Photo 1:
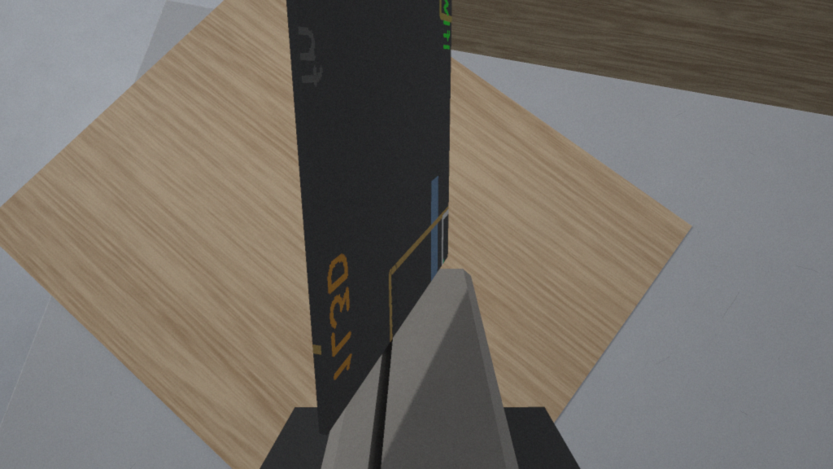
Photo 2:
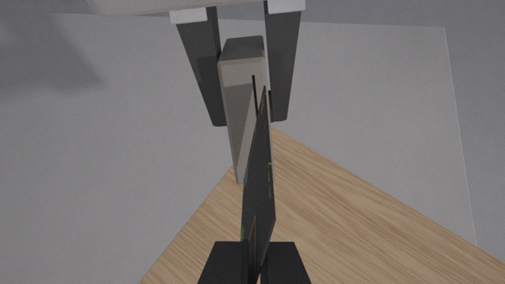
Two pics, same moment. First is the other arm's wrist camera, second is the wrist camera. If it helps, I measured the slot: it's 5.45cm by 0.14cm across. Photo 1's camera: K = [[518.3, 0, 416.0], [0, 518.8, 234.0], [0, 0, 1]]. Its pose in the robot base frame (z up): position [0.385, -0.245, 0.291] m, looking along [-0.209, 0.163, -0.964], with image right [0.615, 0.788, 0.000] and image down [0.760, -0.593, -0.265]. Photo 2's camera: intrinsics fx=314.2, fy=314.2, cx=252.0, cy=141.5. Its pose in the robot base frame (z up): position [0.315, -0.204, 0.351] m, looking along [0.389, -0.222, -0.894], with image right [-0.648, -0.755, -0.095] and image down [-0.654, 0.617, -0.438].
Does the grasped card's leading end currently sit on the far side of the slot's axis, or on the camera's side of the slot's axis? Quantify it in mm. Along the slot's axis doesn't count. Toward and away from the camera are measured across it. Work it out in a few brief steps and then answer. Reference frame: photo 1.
Photo 1: leading end at [403, 318], slot at [386, 358]
Photo 2: leading end at [253, 136], slot at [258, 126]
Let g be the gap along the axis, d the offset away from photo 1's camera, and s the offset to the right in photo 1
s ≈ 2.7 mm
In photo 1 it looks 5.7 mm out along the axis: 0.85 g + 0.52 d - 0.01 s = 5.7
In photo 2 it looks 4.6 mm out along the axis: 0.46 g + 0.88 d + 0.12 s = 4.6
Solving: g = 5.5 mm, d = 2.0 mm
So: far side, 2.0 mm
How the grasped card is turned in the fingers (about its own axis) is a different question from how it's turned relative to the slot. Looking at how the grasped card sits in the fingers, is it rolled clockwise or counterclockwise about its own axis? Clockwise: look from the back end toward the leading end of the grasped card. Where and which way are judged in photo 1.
clockwise
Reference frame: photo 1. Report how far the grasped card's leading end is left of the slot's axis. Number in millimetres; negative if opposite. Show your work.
Leading end at [403, 318], slot at [386, 358]
Gap along the axis ≈ 5.5 mm
Pushed straight in, it lands at [404, 350]
Its miss has a component of 17.9 px right
Scale that way ≈ 6.57 px/mm
Offset = 17.9 / 6.57 = 2.7 mm
So: -2.7
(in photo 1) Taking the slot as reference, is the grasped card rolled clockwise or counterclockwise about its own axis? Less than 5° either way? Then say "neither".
clockwise
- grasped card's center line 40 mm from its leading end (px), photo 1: [399, 34]
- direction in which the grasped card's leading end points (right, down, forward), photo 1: [0.00, 0.95, 0.31]
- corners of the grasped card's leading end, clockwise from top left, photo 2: [263, 88], [265, 88], [245, 177], [244, 176]
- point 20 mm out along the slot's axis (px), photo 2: [258, 146]
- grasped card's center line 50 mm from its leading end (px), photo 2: [252, 203]
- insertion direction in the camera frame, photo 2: [0.01, -0.50, 0.87]
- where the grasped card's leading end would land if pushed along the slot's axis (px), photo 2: [253, 130]
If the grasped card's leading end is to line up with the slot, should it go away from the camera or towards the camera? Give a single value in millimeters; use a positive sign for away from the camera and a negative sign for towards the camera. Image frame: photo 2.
-2.4
